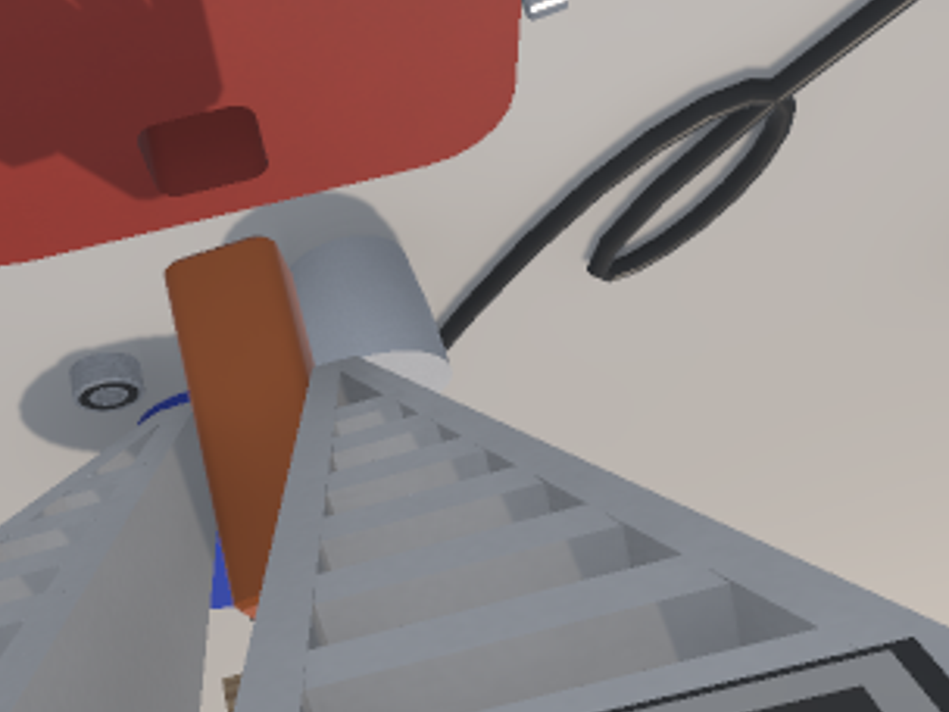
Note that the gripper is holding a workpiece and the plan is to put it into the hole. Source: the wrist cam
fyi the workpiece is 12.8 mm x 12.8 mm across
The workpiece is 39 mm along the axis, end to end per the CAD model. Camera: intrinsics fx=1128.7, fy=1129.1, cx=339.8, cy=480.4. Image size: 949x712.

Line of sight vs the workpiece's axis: 61°

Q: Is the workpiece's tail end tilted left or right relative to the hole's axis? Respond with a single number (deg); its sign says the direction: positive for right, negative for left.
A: 1

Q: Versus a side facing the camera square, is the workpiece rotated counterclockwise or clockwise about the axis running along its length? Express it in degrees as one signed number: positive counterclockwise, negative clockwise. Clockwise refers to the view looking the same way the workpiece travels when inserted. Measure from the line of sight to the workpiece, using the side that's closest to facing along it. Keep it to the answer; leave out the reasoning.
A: 10
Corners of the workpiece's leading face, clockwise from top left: (164, 263), (264, 232), (288, 277), (196, 306)

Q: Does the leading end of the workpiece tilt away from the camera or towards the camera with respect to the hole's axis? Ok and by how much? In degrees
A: 3° towards

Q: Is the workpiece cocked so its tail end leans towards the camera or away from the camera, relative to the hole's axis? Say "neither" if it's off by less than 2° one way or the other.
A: Away
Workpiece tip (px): (228, 270)
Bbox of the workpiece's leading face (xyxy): [164, 232, 288, 306]
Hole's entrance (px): (204, 153)
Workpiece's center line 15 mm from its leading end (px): (256, 391)

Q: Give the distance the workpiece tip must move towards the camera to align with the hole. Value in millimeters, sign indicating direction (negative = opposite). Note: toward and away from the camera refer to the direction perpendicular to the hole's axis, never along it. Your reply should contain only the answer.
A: 6.1

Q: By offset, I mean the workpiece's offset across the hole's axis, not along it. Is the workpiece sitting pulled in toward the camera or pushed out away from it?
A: Pushed out away from the camera, 6.1 mm.
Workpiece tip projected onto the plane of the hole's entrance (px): (211, 186)
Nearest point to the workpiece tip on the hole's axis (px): (222, 240)
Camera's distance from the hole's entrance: 13.1 cm

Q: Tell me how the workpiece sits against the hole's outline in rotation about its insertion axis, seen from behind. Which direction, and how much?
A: Counterclockwise, 6 degrees

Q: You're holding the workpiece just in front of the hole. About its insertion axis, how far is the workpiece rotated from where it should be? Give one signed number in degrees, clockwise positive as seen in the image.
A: -6°

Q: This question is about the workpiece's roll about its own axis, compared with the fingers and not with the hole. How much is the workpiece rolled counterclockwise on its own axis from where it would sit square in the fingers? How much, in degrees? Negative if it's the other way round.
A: 0
